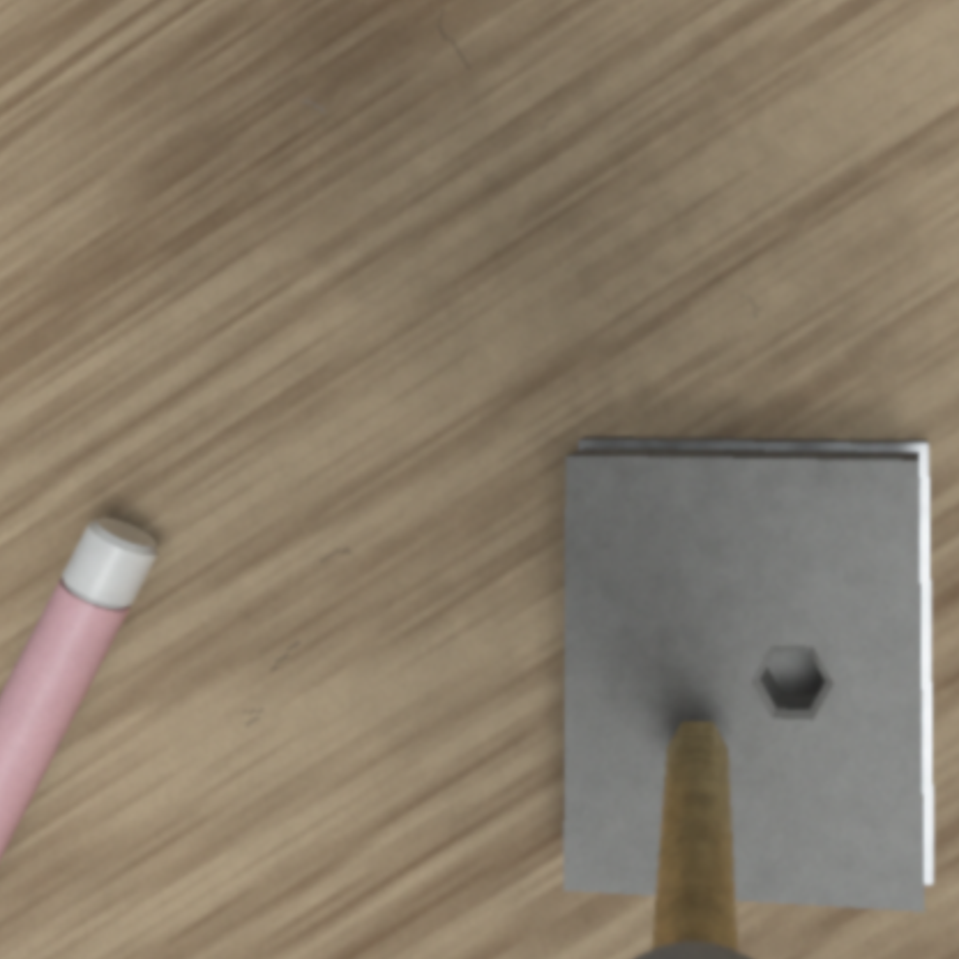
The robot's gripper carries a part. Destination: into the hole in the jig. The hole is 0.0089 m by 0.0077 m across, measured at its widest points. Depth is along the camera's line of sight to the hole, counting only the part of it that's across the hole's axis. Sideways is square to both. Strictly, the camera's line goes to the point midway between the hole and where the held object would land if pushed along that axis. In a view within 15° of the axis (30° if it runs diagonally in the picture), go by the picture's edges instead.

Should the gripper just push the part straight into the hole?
Not yet. Tilt the part's tail end 9° to the left, pivoting on its leading end. Move the part 8.0 mm to the right and 12.5 mm toward the viewer. Then slide it straight in.
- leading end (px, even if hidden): [697, 747]
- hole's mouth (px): [792, 682]
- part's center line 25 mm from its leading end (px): [696, 819]
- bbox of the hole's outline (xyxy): [761, 652, 823, 712]
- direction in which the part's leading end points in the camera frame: [0.01, 0.01, 1.00]
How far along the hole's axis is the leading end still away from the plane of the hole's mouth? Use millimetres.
Hard to tell when looking along the axis: roughly 0 to 6 mm. A side view would settle it.
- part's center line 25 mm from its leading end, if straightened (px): [666, 807]
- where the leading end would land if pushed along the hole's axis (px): [700, 740]
